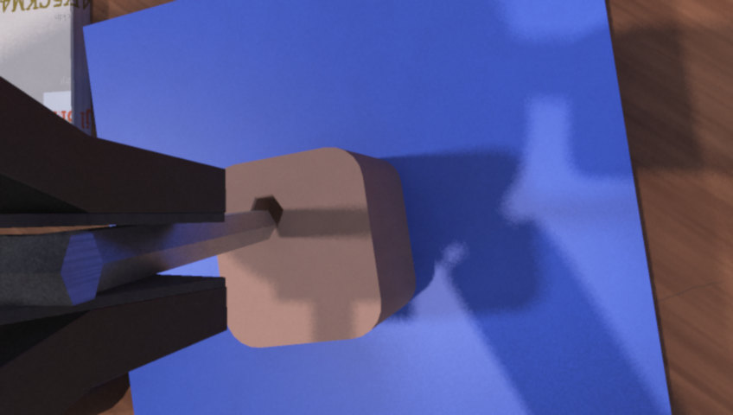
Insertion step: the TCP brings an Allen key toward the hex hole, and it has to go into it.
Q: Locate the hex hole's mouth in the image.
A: [266, 212]

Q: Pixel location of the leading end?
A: [260, 224]

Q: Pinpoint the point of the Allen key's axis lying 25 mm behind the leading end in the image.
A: [222, 232]

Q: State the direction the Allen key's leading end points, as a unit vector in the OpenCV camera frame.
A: [0.09, -0.02, 1.00]

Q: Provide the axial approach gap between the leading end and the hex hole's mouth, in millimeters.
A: 3.9

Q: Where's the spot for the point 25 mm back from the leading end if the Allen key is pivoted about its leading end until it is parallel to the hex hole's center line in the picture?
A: [195, 230]

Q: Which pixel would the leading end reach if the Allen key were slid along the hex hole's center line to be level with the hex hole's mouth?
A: [268, 224]

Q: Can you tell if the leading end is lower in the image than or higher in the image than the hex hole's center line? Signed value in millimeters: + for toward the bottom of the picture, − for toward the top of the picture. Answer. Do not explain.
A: +2.6

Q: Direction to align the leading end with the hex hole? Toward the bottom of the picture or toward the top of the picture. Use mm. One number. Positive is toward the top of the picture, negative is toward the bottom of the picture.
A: +2.6

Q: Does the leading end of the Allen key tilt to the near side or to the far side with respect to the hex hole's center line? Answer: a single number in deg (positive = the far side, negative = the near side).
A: +11

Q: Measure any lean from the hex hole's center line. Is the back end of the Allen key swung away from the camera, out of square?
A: No

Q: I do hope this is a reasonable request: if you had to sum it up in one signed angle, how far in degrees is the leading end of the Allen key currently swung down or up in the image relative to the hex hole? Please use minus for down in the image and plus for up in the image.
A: +2°

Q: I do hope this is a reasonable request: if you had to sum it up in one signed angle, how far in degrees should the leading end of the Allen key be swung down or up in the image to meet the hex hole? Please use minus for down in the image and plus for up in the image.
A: -2°

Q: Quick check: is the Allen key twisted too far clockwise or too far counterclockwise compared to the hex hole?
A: clockwise
